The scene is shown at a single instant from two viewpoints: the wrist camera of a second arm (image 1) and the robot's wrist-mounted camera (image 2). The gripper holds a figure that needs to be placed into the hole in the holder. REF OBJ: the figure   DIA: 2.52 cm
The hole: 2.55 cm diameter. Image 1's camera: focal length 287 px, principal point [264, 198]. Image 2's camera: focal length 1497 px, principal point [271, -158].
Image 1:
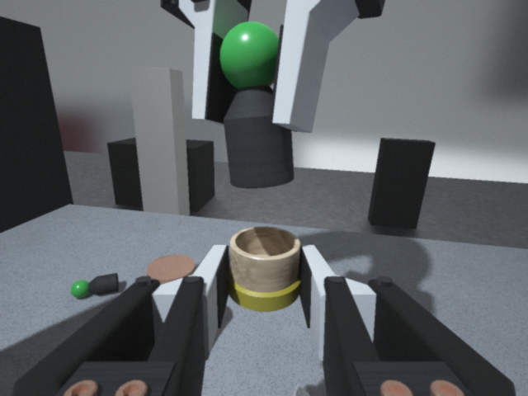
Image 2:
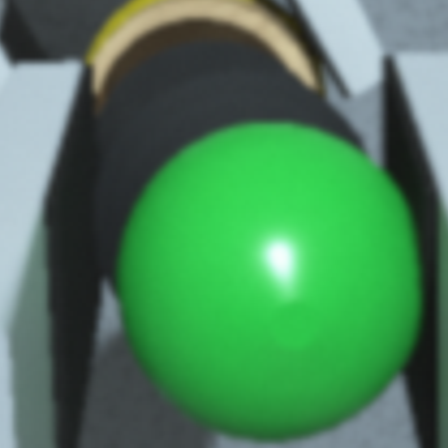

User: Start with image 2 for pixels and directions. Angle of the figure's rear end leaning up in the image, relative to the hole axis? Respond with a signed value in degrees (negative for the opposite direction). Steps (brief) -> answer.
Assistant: Leading end at [210, 161]
50 mm back along its center line: [282, 299]
If it were straight, that would be at [189, 295]
The difference has a component of 5.6 px down in the image
At about 14.36 px/mm, that's 5.6 / 14.36 = 0.4 mm
Its rear end leans asin(0.4 / 50) = 0° that way
So: 0

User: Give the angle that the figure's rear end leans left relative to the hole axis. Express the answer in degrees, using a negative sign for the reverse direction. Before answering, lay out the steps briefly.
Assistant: Leading end at [210, 161]
50 mm back along its center line: [282, 299]
If it were straight, that would be at [189, 295]
The difference has a component of 93.0 px right
At about 14.39 px/mm, that's 93.0 / 14.39 = 6.5 mm
Its rear end leans asin(6.5 / 50) = 7° that way, so its leading end points left
So: -7
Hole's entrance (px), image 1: [265, 240]
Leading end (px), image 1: [262, 181]
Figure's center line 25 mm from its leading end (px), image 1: [256, 115]
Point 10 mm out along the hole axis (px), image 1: [266, 218]
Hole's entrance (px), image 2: [198, 122]
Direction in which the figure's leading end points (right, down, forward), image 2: [-0.14, 0.02, 0.99]
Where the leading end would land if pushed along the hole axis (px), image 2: [216, 120]
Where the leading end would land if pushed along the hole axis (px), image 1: [260, 239]
